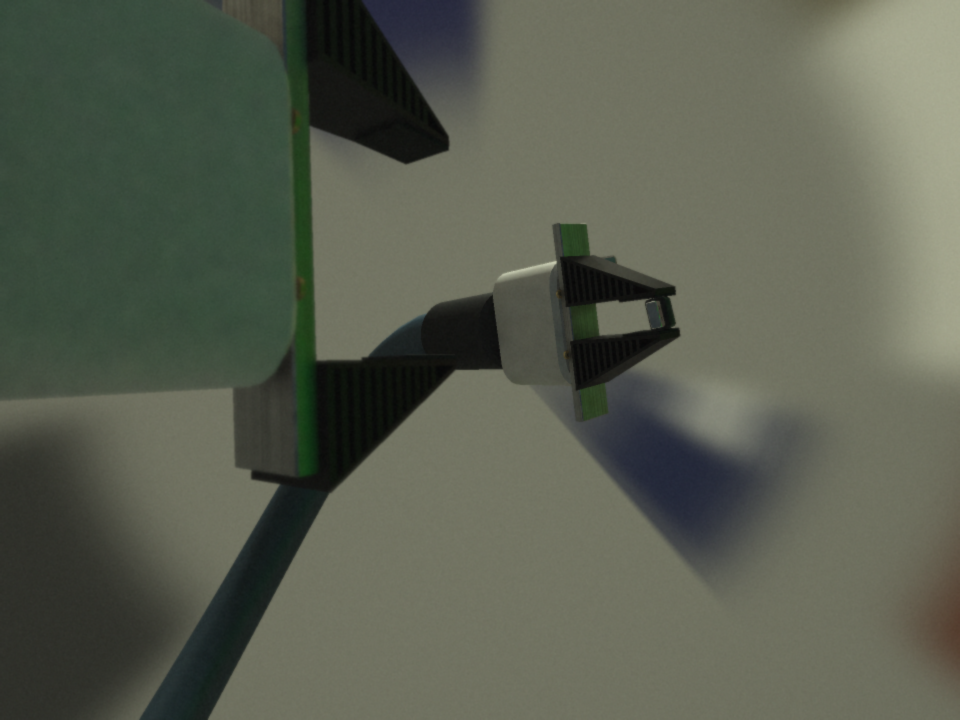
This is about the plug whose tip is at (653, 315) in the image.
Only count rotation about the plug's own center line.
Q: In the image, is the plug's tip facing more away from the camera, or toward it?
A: toward
